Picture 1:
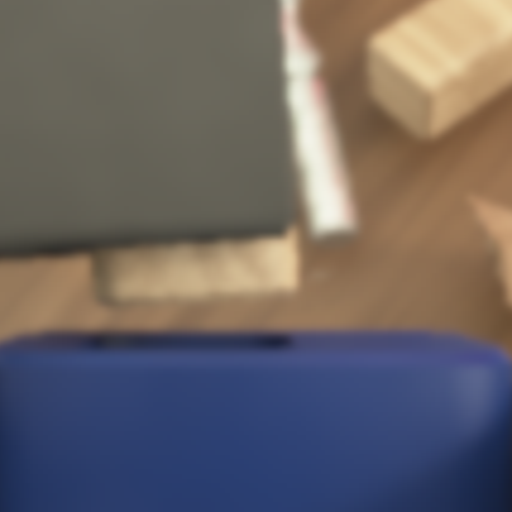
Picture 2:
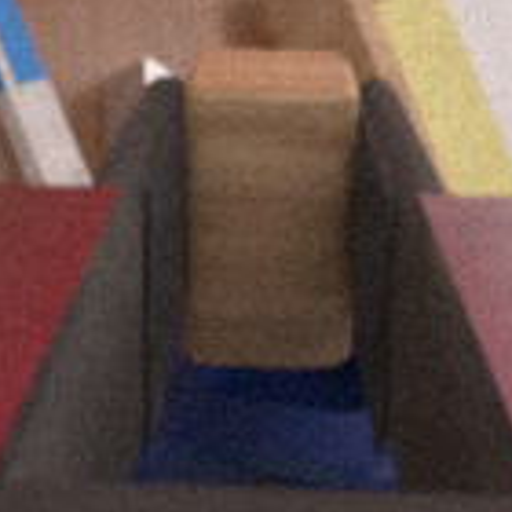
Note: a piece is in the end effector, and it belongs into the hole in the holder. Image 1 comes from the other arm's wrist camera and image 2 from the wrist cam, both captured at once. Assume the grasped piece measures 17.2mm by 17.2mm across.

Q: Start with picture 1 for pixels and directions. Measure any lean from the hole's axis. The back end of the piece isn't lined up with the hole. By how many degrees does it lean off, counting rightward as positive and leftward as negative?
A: -4°
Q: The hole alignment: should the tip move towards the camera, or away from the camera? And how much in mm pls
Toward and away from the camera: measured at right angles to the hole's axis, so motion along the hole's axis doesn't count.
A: towards, 3 mm
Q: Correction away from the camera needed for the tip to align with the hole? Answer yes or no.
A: no
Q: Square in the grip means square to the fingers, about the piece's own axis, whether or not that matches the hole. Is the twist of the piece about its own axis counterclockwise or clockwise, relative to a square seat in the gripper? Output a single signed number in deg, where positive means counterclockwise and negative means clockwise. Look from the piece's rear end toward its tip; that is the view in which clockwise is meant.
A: 0
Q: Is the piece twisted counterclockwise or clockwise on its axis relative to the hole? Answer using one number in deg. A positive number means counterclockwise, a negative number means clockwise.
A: 10
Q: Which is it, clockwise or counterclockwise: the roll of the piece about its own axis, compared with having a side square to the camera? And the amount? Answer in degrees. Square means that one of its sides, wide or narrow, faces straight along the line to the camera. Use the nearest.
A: counterclockwise, 7°
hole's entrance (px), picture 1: (189, 340)
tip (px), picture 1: (191, 300)
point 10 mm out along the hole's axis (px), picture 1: (189, 226)
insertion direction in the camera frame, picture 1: [0.00, 1.00, -0.06]
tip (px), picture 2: (266, 322)
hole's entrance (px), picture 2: (295, 355)
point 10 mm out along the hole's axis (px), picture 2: (299, 267)
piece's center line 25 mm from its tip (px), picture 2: (270, 102)
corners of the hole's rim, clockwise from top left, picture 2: (233, 306), (381, 325), (374, 419), (195, 391)
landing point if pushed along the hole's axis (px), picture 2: (265, 351)
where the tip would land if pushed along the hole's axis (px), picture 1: (191, 338)
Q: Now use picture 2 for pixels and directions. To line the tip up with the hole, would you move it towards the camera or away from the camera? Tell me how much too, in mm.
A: 0 mm
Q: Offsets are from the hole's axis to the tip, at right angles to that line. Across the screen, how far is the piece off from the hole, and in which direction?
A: 3 mm to the left
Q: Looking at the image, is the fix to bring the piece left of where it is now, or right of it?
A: The fix is to bring it right.
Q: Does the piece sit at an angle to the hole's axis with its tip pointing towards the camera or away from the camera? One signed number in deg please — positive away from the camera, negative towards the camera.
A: 4
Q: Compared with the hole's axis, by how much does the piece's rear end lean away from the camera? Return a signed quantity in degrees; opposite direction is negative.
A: -4
